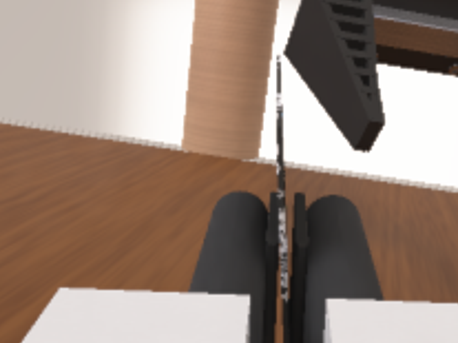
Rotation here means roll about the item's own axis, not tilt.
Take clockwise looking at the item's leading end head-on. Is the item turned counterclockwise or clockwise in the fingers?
Clockwise
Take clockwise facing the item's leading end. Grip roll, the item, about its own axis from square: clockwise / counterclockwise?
Clockwise
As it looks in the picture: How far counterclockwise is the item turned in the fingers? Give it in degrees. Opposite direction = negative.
4
